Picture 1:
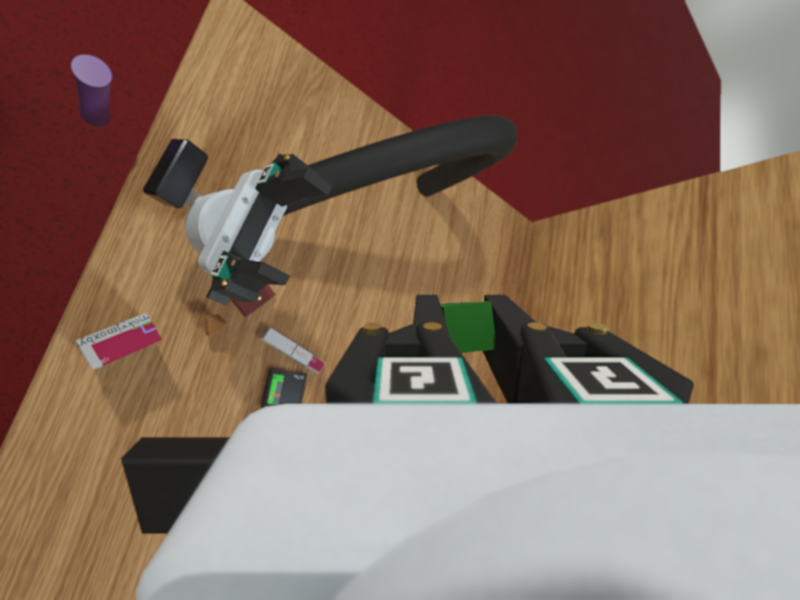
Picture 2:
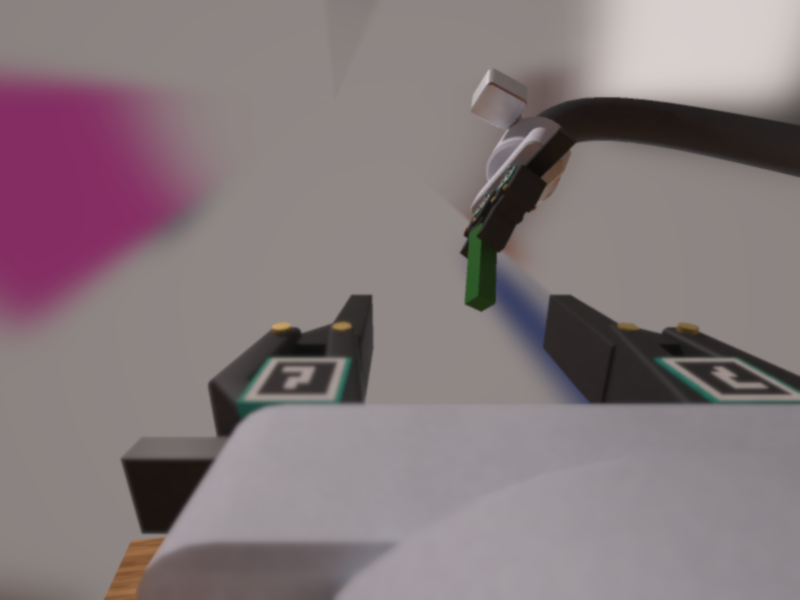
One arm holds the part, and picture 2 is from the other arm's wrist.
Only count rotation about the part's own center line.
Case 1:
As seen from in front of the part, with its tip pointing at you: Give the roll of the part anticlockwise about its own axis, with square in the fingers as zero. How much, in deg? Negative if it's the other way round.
-7
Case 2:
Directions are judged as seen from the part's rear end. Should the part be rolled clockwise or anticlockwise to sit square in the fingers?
Clockwise
